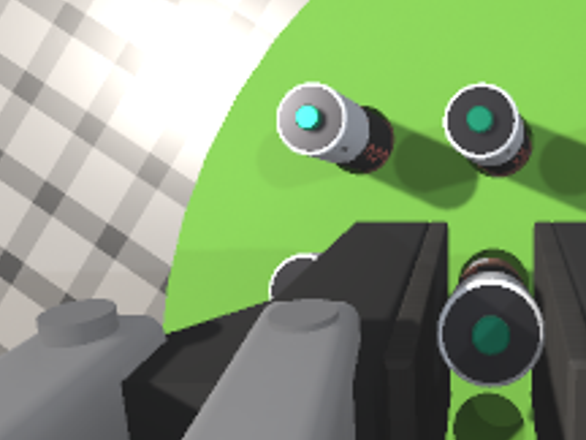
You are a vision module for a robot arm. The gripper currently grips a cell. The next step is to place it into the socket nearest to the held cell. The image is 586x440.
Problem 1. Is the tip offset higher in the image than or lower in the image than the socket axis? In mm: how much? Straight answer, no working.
0.4 mm lower
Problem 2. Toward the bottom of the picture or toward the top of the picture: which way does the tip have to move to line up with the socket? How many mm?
0.4 mm up
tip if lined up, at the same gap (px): (491, 286)
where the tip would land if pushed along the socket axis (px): (493, 287)
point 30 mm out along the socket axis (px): (466, 305)
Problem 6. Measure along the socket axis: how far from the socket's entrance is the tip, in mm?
Unclear when looking along the axis: about 0 to 6 mm. A look from the side would settle it.
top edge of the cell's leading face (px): (491, 258)
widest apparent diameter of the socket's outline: 72 px
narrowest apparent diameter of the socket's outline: 71 px
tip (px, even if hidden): (491, 289)
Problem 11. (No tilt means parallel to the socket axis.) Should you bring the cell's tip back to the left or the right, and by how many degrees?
The right, 6.7°
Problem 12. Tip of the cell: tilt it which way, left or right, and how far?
6.7° to the right
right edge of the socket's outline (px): (529, 285)
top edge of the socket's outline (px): (493, 248)
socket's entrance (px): (493, 284)
